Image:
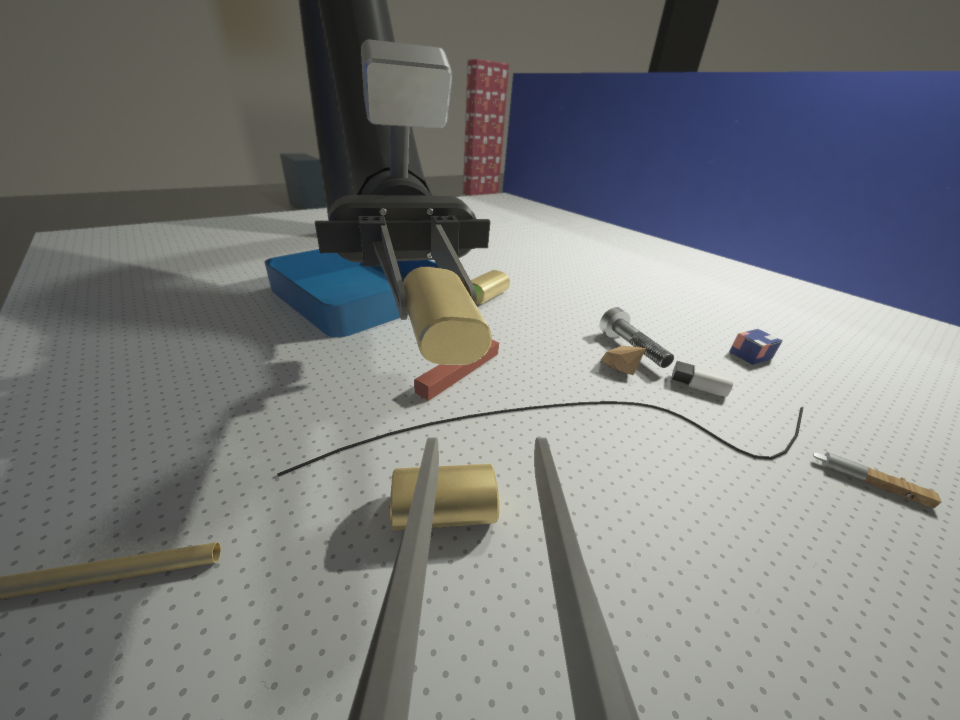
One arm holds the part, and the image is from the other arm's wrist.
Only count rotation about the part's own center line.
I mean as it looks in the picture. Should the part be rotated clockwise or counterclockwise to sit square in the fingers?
Counterclockwise
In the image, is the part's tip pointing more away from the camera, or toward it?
Toward
